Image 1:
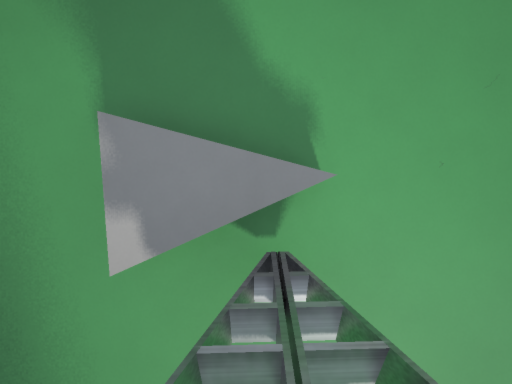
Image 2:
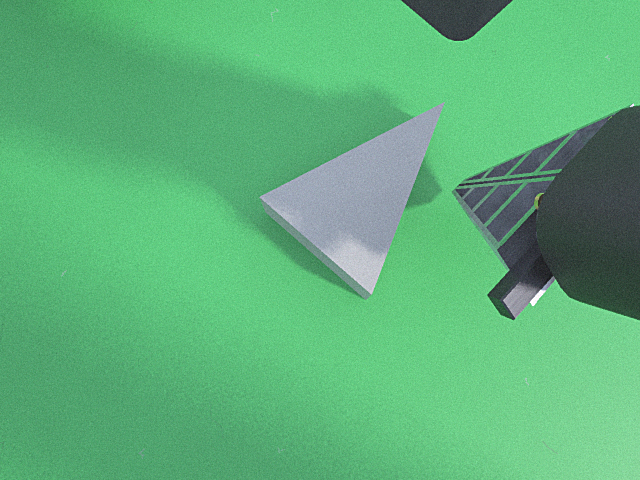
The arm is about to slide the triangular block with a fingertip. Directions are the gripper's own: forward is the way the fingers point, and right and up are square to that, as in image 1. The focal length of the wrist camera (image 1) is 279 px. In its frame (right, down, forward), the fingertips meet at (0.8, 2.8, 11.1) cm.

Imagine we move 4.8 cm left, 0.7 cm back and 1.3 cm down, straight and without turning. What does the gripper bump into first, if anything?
Nothing

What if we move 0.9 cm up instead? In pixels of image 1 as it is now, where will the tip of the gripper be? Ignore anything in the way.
(278, 244)

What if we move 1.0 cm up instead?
(276, 242)

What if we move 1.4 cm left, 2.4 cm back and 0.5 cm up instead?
(241, 305)
